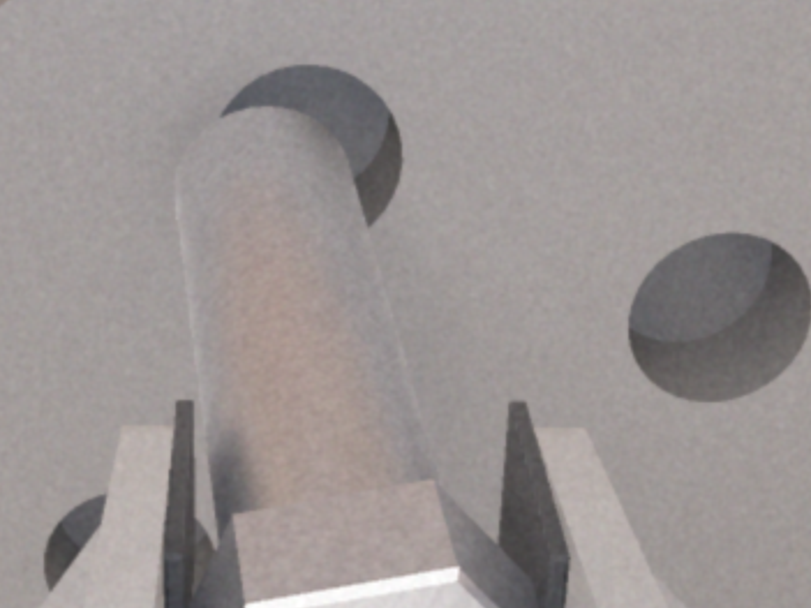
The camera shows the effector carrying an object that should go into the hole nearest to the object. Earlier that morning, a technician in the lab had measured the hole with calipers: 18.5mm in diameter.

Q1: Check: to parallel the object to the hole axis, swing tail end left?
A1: yes
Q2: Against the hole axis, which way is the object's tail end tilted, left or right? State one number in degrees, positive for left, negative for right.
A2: -3.4
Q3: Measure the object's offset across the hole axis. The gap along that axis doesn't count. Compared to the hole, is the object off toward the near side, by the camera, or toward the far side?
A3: Toward the far side, 0.8 mm.
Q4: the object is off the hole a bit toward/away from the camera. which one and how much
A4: away, 0.8 mm
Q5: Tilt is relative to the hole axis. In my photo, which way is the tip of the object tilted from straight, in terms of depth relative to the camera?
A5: Toward the camera
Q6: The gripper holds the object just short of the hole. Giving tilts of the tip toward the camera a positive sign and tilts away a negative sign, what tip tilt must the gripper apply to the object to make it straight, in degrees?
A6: -10.0°
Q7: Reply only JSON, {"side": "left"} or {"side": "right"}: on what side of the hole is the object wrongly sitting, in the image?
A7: {"side": "left"}
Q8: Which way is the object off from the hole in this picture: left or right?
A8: left
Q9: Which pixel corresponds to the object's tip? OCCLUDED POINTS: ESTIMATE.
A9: [260, 177]
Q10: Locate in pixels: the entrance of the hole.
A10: [305, 160]
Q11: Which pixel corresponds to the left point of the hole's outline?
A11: [209, 170]
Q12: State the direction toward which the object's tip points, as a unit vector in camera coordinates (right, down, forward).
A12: [-0.10, -0.61, 0.79]
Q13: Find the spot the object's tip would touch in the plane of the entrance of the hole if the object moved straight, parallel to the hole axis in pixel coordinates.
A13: [260, 172]
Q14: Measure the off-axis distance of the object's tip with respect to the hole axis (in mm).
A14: 4.5
